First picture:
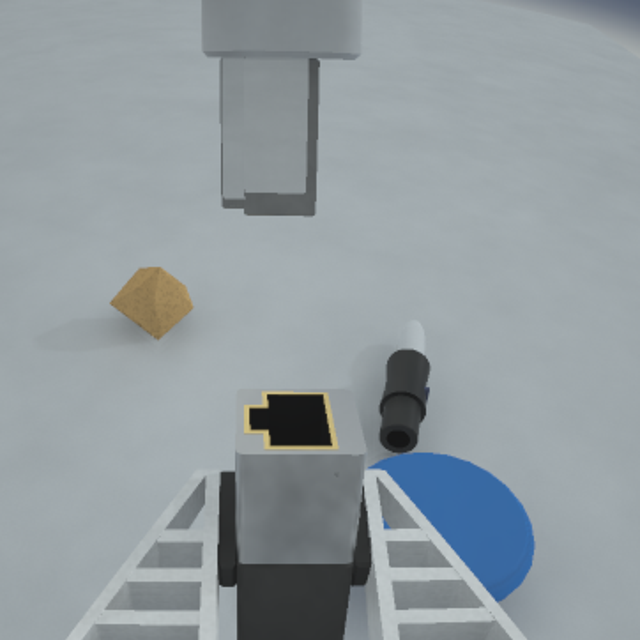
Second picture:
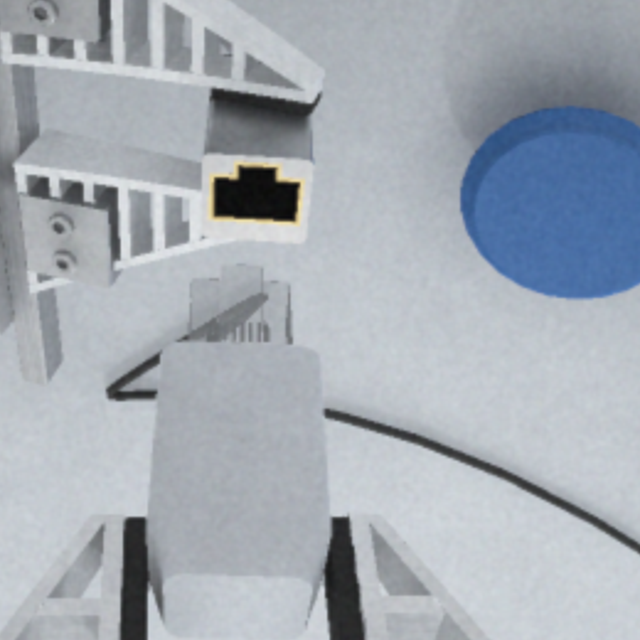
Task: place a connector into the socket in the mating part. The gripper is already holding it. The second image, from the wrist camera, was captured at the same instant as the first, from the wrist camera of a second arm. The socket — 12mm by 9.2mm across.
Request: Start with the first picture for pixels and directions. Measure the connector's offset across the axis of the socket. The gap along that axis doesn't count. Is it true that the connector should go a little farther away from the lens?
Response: Yes
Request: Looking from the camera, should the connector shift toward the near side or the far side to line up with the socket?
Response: Far side
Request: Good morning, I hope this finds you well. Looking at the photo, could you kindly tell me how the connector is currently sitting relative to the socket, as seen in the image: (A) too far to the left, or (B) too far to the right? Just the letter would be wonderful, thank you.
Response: A
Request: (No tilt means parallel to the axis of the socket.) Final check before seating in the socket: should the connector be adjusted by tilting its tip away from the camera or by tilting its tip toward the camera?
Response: It should be adjusted by tilting its tip 1.7° away from the camera.
